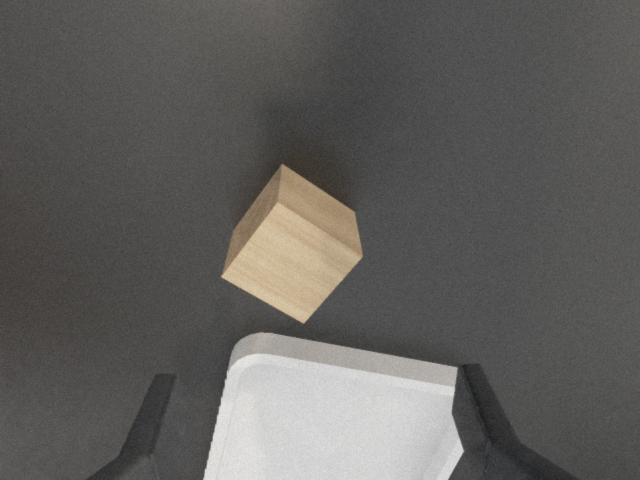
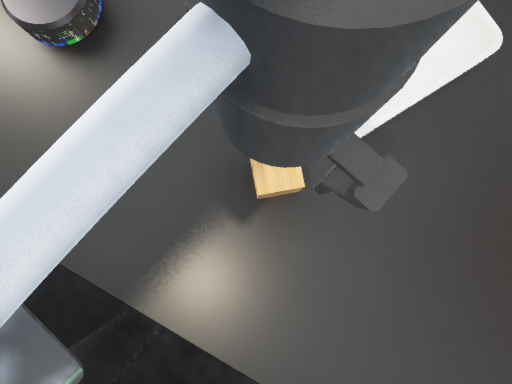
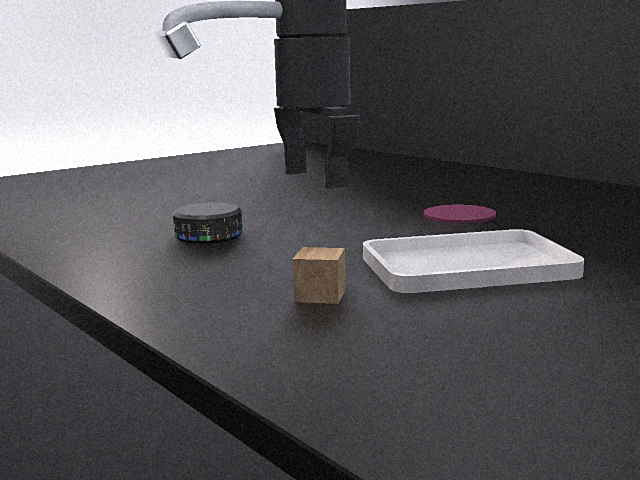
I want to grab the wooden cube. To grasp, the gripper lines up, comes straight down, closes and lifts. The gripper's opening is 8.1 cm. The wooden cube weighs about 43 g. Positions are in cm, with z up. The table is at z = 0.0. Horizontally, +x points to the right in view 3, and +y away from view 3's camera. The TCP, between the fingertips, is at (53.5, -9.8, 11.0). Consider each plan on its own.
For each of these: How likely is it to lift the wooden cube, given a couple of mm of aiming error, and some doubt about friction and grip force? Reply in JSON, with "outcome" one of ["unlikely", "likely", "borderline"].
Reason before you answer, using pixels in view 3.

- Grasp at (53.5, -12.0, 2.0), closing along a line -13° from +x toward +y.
Open fingertips: (276, 277) and (361, 281)
Their height above the table: 2.0 cm
Way in: clear.
The fingers overlap it by 2.2 cm from their tips.
Width at the pads: 4.1 cm
Once gripped, the pads press on it head-on.
Weight: about 43 g
Center of mass: (319, 274), 1.5 cm horizontally from the middle of where it's gripped
The pads can hold that.
Answer: {"outcome": "likely"}

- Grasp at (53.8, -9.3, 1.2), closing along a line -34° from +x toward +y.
Open fingertips: (288, 272) and (358, 284)
Their height above the table: 1.2 cm
Way in: clear.
The fingers overlap it by 2.9 cm from their tips.
Width at the pads: 4.7 cm
Once gripped, the pads press on it about 10° from head-on.
Weight: about 43 g
Center of mass: (319, 274), 1.4 cm horizontally from the middle of where it's gripped
The pads can hold that.
Answer: {"outcome": "likely"}

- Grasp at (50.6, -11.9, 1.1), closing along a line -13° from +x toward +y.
Open fingertips: (246, 287) and (330, 291)
Their height above the table: 1.1 cm
Way in: a finger hits the wooden cube at (329, 260).
Answer: {"outcome": "unlikely"}

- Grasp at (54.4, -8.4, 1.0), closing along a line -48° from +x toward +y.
Open fingertips: (300, 269) and (356, 286)
Their height above the table: 1.0 cm
Way in: clear.
The fingers overlap it by 3.2 cm from their tips.
They meet a corner or a slope.
That's too steep for friction to hold.
Answer: {"outcome": "unlikely"}

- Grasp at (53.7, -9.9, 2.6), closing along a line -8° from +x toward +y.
Open fingertips: (278, 266) and (362, 267)
Their height above the table: 2.6 cm
Way in: clear.
The fingers overlap it by 1.6 cm from their tips.
Width at the pads: 4.1 cm
Once gripped, the pads press on it head-on.
Weight: about 43 g
Center of mass: (319, 274), 0.9 cm horizontally from the middle of where it's gripped
The pads can hold that.
Answer: {"outcome": "likely"}

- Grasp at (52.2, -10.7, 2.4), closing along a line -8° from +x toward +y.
Open fingertips: (262, 271) and (347, 272)
Their height above the table: 2.4 cm
Way in: clear.
The fingers overlap it by 1.8 cm from their tips.
Width at the pads: 4.0 cm
Once gripped, the pads press on it head-on.
Weight: about 43 g
Center of mass: (319, 274), 0.1 cm horizontally from the middle of where it's gripped
The pads can hold that.
Answer: {"outcome": "likely"}

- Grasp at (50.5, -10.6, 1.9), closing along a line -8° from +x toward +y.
Open fingertips: (244, 275) and (328, 277)
Their height above the table: 1.9 cm
Way in: a finger hits the wooden cube at (330, 251).
Answer: {"outcome": "unlikely"}

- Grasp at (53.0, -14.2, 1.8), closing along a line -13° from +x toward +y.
Open fingertips: (269, 287) and (356, 291)
Their height above the table: 1.8 cm
Way in: clear.
Between the pads: nothing. They close 0.3 cm to the side of it.
Answer: {"outcome": "unlikely"}
